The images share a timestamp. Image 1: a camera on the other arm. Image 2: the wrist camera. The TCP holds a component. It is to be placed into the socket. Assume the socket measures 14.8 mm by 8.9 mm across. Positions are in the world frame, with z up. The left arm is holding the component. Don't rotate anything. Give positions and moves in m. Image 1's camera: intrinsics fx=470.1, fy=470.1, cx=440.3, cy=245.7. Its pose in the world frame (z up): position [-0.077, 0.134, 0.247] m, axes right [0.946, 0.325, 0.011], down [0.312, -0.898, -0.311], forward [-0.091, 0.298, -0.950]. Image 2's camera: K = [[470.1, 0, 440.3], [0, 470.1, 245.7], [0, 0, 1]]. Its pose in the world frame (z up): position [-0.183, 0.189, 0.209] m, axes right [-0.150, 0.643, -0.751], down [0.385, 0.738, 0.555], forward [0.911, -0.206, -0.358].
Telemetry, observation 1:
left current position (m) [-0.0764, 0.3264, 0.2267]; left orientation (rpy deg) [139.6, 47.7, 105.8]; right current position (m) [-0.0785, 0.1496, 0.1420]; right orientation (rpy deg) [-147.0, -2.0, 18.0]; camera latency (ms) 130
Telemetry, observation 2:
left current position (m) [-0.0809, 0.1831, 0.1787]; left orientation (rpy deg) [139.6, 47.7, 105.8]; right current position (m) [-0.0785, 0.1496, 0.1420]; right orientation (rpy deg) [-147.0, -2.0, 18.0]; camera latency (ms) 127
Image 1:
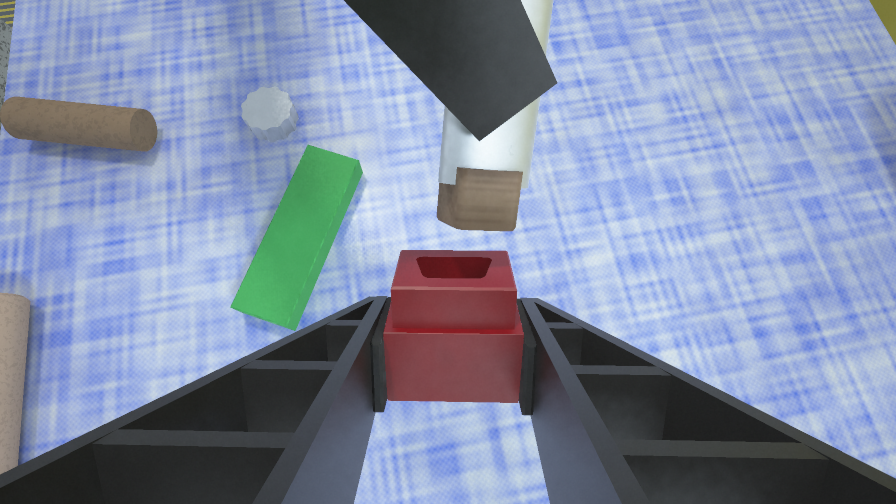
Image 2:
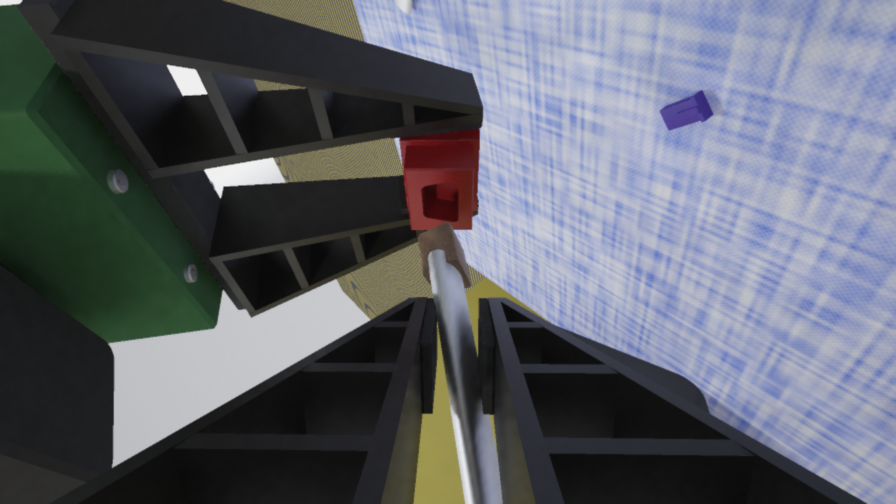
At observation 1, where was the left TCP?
[-0.0764, 0.3264, 0.2267]
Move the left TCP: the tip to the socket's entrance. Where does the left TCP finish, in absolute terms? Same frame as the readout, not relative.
[-0.0831, 0.1758, 0.1728]
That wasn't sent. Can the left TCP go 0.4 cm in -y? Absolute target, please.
[-0.0809, 0.1791, 0.1787]
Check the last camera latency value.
127 ms
